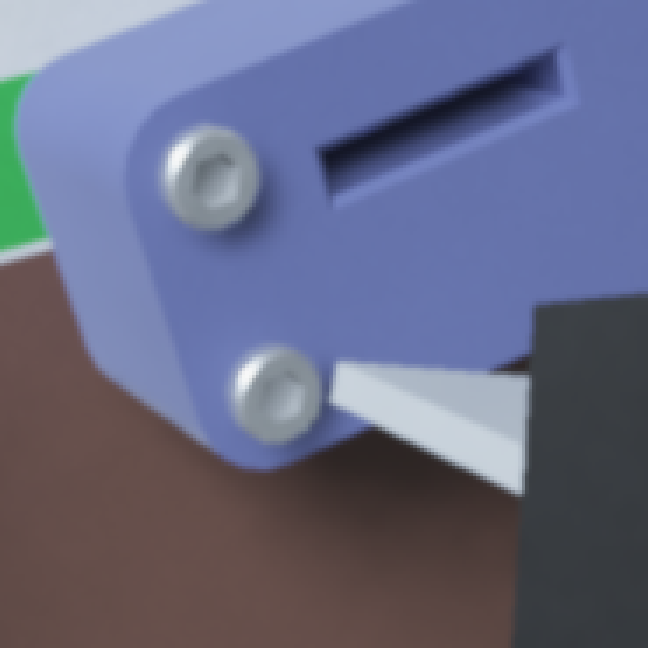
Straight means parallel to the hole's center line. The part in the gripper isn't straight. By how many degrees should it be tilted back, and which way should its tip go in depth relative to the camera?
3°, tip away from the camera

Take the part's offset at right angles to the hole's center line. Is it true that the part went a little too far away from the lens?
No

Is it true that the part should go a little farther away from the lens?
Yes

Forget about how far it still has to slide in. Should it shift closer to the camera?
No

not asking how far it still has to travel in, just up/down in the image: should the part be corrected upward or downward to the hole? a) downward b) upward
b

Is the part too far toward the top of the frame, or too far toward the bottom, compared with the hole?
Too far toward the bottom

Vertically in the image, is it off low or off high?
Low

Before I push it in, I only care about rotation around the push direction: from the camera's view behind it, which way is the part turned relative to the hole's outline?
Clockwise
